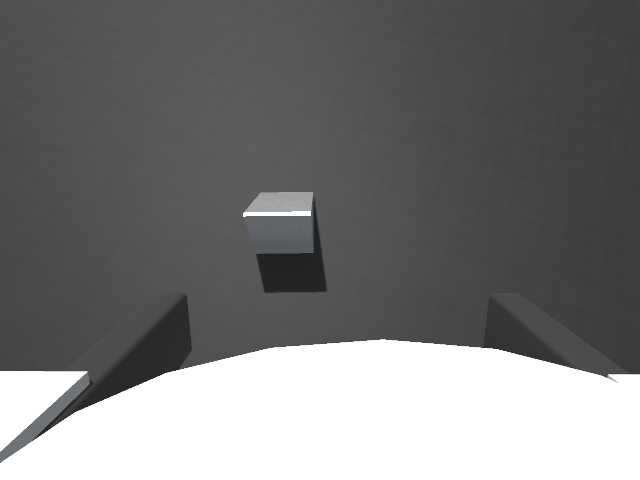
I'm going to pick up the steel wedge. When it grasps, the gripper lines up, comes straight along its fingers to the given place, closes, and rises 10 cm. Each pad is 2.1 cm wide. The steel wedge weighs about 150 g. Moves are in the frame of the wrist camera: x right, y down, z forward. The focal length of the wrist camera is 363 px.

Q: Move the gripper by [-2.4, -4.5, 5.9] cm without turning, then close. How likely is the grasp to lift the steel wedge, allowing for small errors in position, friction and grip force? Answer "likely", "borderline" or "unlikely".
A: likely

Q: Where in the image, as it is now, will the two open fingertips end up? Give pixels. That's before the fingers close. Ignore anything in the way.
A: [183, 202] and [378, 202]

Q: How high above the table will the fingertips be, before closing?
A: 1.5 cm
